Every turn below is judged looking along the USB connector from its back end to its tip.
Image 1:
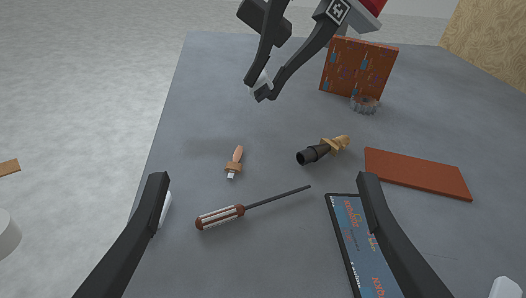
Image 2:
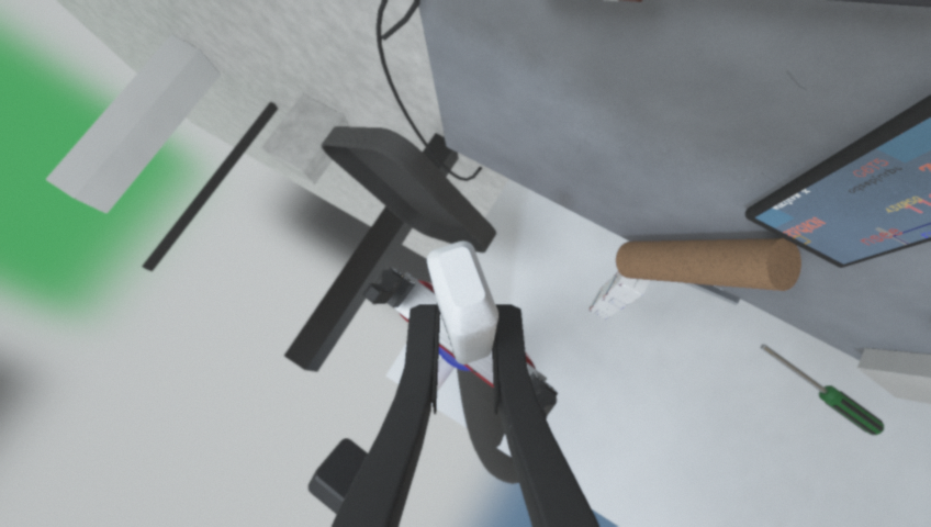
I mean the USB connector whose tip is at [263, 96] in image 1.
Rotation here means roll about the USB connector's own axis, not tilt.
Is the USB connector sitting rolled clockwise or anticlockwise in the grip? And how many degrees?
19° anticlockwise
